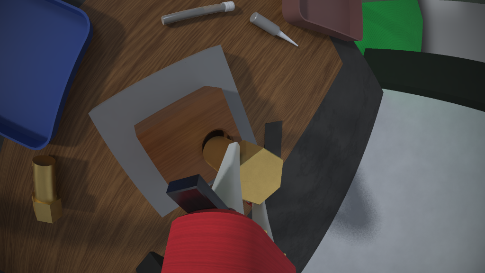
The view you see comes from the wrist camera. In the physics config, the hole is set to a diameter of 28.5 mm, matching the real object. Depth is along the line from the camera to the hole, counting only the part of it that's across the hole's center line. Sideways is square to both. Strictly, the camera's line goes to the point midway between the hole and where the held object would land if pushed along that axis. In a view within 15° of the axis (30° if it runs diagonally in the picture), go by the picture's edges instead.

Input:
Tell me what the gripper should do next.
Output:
Swing the gripped workpiece's back end 3° toward the bottom of the picture and 4° to the far side, pivoting on its tip. Move the gripped workpiece 4.6 mm toward the top of the picture. Then push it straight in.
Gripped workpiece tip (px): [217, 151]
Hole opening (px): [218, 145]
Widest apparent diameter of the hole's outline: 31 px
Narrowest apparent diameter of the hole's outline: 26 px
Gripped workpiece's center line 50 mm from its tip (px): [247, 169]
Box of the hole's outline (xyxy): [204, 130, 231, 160]
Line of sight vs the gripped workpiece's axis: 29°
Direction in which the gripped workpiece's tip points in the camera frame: [-0.52, -0.18, 0.83]
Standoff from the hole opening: 5.7 mm
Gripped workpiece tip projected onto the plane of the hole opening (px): [215, 149]
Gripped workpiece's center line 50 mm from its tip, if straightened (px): [248, 174]
